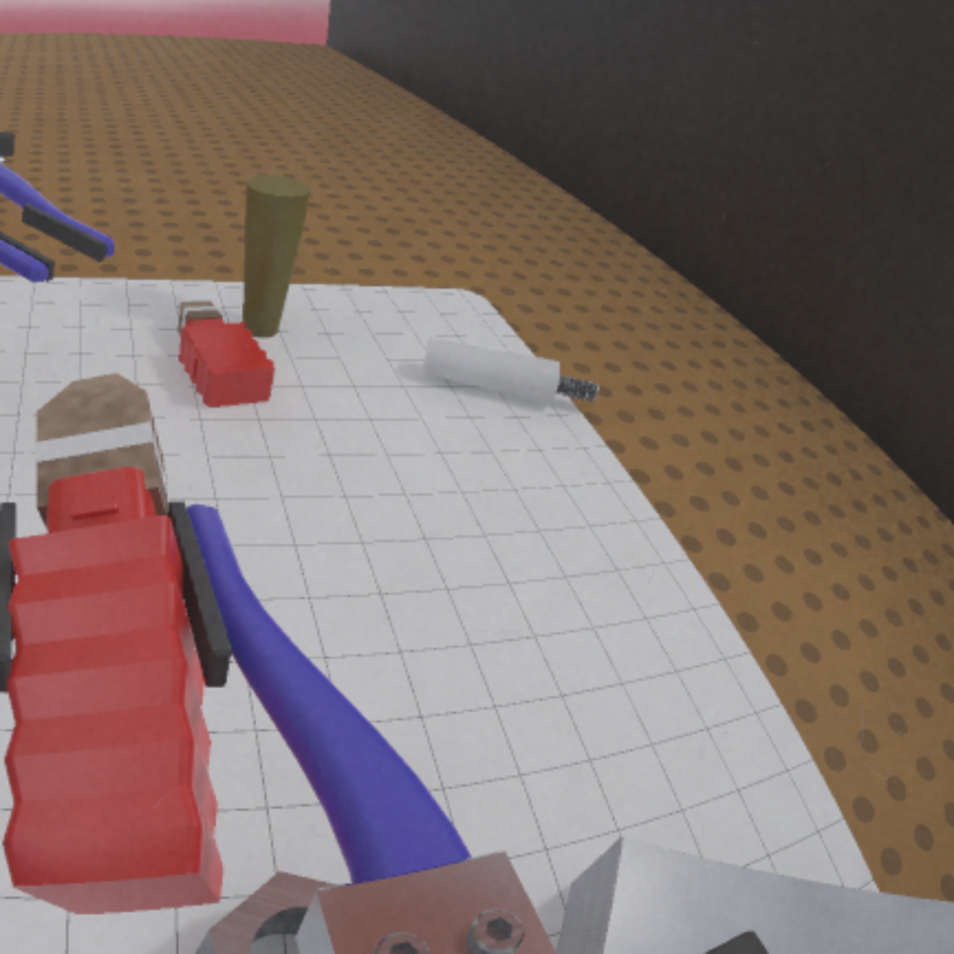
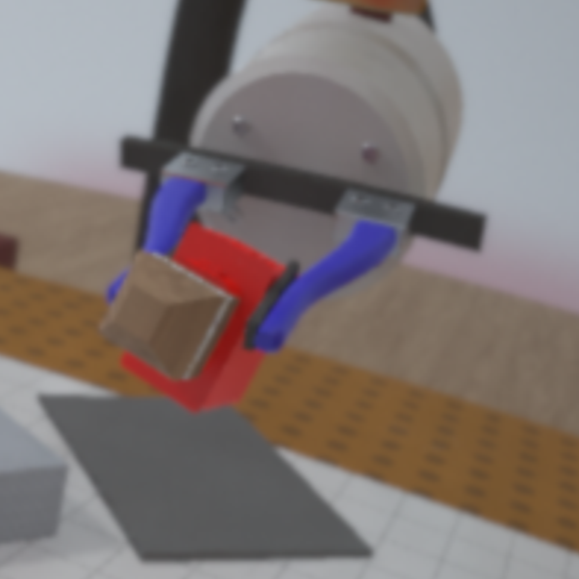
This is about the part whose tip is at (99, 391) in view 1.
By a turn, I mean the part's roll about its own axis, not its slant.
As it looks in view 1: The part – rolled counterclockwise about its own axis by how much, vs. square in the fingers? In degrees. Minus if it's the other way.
15
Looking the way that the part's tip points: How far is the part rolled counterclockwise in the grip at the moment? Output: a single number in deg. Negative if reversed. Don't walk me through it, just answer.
15
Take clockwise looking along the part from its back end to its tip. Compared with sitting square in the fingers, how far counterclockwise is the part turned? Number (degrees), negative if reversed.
15
